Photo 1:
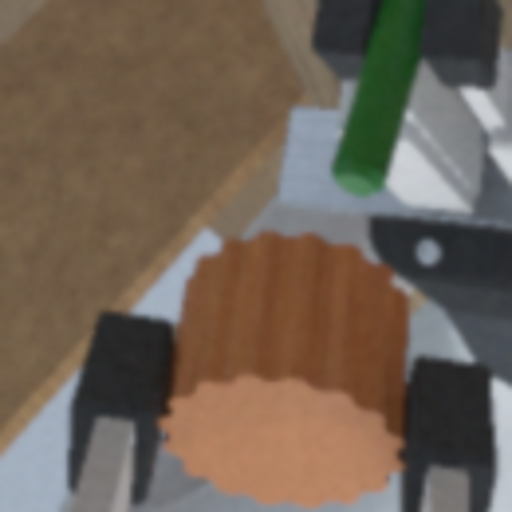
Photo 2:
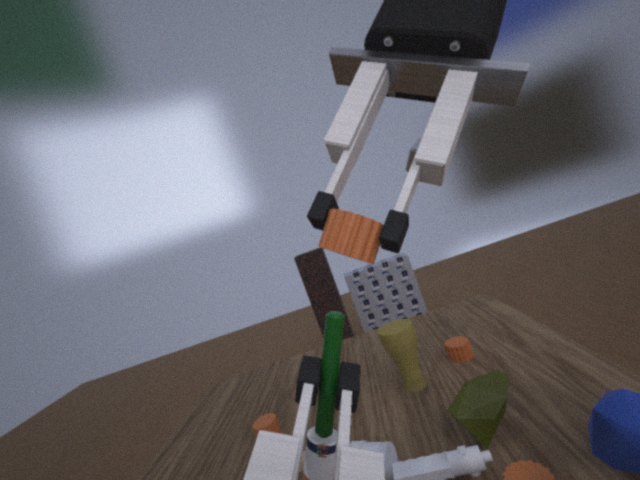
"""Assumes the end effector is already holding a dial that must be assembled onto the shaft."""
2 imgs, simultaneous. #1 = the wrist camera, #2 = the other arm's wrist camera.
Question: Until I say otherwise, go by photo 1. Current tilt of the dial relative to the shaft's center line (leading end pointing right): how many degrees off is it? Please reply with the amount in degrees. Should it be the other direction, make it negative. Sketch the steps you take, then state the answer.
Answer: Leading end at [297, 300]
10 mm back along its center line: [288, 375]
If it were straight, that would be at [273, 377]
The difference has a component of 14.1 px right
At about 8.66 px/mm, that's 14.1 / 8.66 = 1.6 mm
Its back end leans asin(1.6 / 10) = 9° that way, so its leading end points left
=> -9

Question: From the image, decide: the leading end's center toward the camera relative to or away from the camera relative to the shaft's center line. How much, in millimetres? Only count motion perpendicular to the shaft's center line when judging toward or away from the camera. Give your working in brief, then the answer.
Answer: Photo 1: leading end at [297, 300], shaft at [355, 186]
Photo 2: leading end at [345, 255], shaft at [335, 312]
Let g be the gap along the axis, d the offset away from photo 1's camera, and s the offset to the right in photo 1
s ≈ -2.9 mm
In photo 1 it looks 15.3 mm out along the axis: 0.87 g + 0.5 d = 15.3
In photo 2 it looks 26.8 mm out along the axis: 0.97 g - 0.23 d - 0.1 s = 26.8
Solving: g = 24.5 mm, d = -12.0 mm
=> toward, 12.0 mm

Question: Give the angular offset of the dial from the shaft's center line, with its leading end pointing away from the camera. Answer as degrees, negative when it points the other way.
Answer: 10
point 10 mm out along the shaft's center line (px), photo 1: [337, 248]
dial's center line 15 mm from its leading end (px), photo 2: [355, 225]
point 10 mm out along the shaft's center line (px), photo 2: [338, 290]
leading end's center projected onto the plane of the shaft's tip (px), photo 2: [340, 306]
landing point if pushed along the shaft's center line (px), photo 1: [348, 135]

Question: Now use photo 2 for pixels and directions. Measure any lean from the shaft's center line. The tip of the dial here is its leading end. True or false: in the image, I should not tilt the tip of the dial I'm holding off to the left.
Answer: True

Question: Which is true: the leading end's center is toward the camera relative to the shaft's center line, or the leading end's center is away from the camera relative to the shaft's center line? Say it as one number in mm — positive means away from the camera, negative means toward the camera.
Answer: 12.2

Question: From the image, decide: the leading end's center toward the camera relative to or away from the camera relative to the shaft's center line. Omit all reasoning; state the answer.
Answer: away
